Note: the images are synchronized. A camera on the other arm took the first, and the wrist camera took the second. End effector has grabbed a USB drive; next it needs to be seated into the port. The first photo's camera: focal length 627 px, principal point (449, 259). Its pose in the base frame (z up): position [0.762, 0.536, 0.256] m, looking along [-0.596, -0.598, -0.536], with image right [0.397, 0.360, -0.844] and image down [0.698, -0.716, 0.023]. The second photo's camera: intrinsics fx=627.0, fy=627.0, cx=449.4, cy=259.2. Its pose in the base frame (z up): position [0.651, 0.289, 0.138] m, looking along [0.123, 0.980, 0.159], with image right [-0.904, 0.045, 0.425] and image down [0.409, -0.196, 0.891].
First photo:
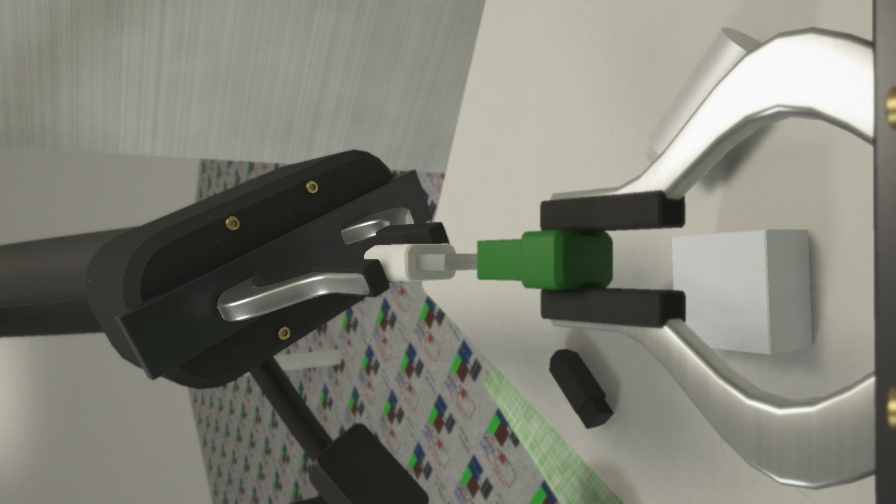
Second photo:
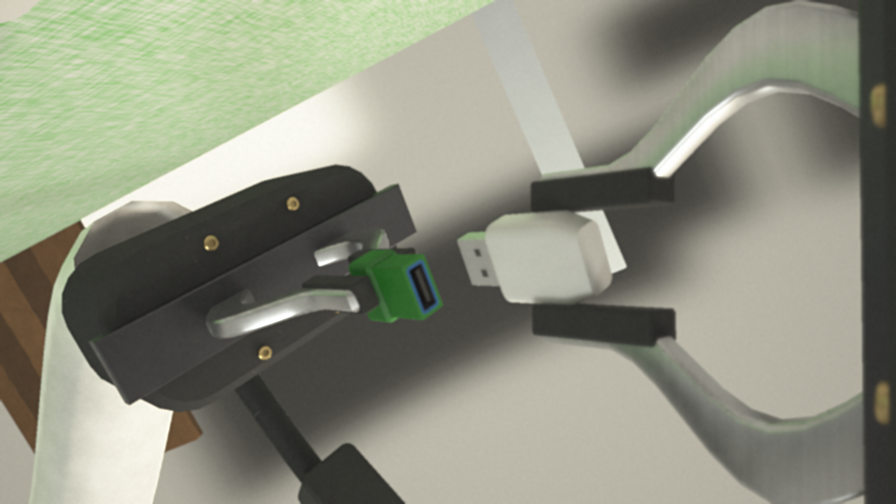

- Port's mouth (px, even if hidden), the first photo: (502, 260)
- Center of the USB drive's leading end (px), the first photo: (461, 262)
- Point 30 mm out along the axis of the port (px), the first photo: (419, 260)
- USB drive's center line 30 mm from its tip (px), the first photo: (394, 262)
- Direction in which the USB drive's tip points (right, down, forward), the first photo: [0.67, -0.01, -0.75]
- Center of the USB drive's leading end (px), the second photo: (470, 259)
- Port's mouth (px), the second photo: (422, 287)
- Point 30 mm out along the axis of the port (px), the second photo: (504, 290)
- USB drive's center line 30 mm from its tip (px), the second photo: (572, 257)
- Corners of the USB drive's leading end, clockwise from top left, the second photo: (456, 240), (468, 232), (483, 277), (471, 285)
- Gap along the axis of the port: 23 mm
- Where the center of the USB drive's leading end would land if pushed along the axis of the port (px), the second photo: (410, 259)
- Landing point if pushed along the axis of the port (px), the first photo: (526, 261)
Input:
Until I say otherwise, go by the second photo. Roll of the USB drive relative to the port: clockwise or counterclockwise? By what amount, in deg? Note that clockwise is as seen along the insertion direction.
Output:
Clockwise, 1°
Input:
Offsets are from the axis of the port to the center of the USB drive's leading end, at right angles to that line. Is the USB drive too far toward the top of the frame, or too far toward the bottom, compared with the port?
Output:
Too far toward the top
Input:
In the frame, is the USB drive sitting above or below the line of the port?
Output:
Above
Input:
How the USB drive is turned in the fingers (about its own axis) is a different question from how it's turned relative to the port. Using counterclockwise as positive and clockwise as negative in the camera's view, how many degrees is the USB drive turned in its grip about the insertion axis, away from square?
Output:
+25°
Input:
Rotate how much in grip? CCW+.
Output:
-25°
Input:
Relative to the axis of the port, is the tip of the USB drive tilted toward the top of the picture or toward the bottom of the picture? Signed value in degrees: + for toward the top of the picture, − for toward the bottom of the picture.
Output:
0
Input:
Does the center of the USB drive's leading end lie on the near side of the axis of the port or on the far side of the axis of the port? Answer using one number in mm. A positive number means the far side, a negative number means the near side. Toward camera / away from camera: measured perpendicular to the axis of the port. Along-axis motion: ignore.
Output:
-4
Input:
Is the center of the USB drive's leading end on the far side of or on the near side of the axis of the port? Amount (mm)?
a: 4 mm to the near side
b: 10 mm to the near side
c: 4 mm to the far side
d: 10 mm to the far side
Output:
a
